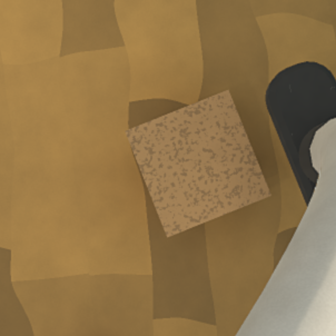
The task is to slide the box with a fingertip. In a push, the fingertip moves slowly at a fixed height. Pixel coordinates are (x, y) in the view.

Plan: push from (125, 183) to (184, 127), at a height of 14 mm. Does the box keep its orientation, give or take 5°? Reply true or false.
false
